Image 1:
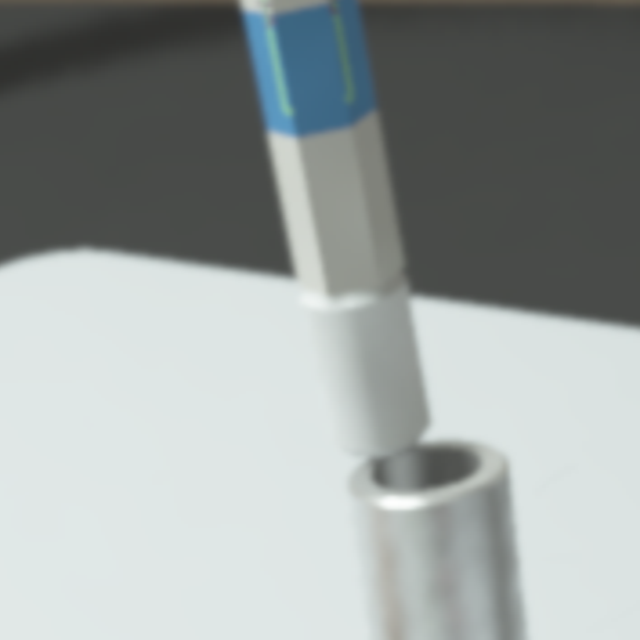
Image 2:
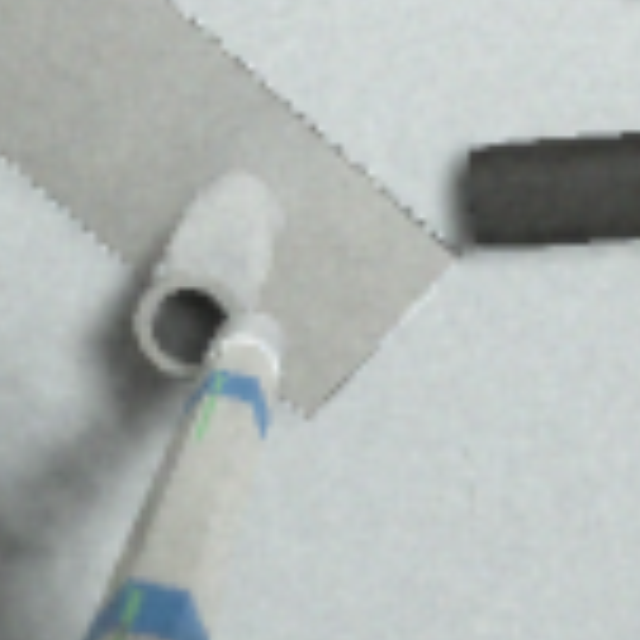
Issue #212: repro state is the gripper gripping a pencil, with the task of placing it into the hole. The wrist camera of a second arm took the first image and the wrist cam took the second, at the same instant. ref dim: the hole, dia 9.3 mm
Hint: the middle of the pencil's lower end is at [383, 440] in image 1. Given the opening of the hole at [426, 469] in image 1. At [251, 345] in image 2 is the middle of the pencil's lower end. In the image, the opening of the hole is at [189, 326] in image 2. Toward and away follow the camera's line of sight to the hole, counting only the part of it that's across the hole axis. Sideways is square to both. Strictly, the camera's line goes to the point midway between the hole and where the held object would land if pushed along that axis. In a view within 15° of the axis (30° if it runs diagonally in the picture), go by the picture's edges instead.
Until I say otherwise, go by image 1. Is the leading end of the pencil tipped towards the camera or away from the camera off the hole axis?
away
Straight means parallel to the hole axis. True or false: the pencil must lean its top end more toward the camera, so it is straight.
False
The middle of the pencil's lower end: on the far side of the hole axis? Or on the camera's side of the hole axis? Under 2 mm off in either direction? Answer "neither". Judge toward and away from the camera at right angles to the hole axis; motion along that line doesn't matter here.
far side
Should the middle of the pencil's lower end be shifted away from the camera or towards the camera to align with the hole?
towards
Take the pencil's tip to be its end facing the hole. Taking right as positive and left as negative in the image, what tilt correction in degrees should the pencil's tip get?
-3°
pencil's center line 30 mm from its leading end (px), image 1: [317, 92]
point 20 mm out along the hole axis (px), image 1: [395, 231]
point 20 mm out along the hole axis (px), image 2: [167, 377]
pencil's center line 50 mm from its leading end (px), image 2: [207, 470]
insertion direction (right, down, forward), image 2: [-0.03, -0.26, 0.96]
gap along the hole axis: 0.3 mm
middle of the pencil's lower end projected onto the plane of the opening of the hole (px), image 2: [251, 344]
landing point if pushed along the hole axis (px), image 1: [383, 444]
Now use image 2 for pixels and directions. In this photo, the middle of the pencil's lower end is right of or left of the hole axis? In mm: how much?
right, 7.6 mm
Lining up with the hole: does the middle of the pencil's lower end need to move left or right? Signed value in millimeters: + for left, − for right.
7.6
